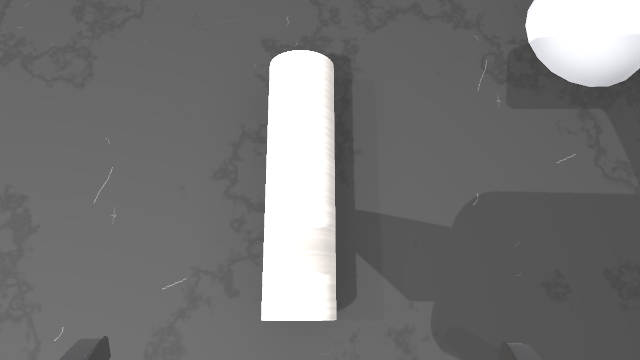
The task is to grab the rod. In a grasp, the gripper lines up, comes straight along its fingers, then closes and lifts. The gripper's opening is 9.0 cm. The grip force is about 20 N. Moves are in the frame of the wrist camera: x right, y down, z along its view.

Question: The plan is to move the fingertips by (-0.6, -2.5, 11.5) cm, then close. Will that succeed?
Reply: Yes

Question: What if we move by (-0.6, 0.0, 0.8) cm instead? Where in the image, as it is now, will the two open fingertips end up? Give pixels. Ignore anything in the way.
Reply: (100, 332) and (462, 337)

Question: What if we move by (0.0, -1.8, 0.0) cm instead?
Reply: (109, 265) and (499, 272)

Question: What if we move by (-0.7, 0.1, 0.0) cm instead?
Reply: (81, 349) and (471, 354)
